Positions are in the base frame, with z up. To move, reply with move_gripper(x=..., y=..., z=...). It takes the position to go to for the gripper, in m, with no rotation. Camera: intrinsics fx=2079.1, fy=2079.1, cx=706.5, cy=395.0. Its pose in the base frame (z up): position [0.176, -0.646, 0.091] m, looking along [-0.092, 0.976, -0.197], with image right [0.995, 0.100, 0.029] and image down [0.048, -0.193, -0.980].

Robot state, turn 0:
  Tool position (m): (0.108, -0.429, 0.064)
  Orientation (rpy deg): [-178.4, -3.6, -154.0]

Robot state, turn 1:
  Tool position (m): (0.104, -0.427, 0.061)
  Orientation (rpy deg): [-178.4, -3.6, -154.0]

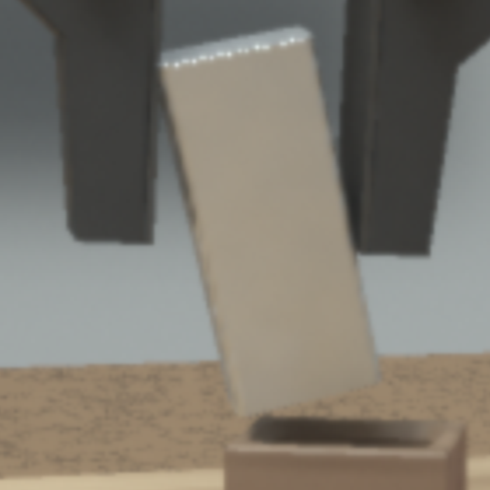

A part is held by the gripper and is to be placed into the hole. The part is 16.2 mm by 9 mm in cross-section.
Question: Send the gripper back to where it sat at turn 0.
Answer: move_gripper(x=0.108, y=-0.429, z=0.064)
